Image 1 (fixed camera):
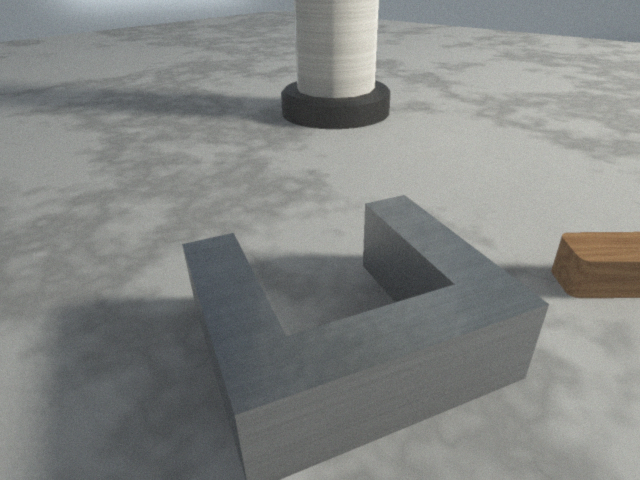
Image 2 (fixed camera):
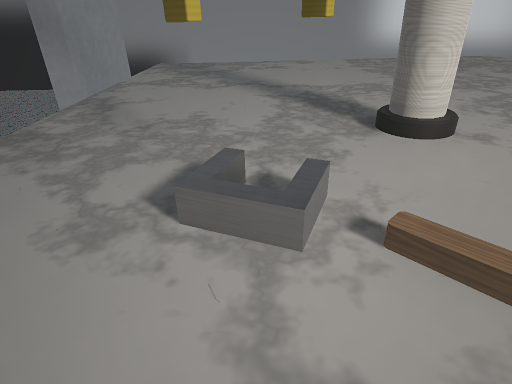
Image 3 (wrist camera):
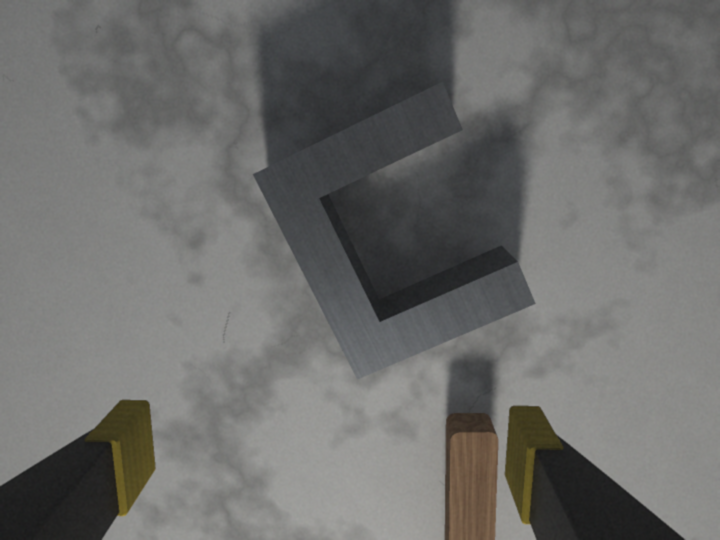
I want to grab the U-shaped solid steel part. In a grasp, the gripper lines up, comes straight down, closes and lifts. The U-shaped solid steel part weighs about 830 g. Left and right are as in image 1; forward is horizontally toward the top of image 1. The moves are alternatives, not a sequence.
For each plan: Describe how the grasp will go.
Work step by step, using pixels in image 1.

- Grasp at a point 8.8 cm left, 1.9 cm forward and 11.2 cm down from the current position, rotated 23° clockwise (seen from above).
Open fingertips: [46, 407] and [222, 255]
Their height above the table: 1.3 cm
Way in: clear.
The fingers overlap it by 1.7 cm from their tips.
They meet a corner or a slope.
That's too steep for friction to hold.
Answer: It slips out as the fingers close.

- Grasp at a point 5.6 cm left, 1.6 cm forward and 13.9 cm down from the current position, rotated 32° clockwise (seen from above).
Open fingertips: [168, 464] and [318, 315]
Their height above the table: -1.4 cm
Way in: a finger hits the table at [139, 423].
Answer: A finger hits the table on the way in.
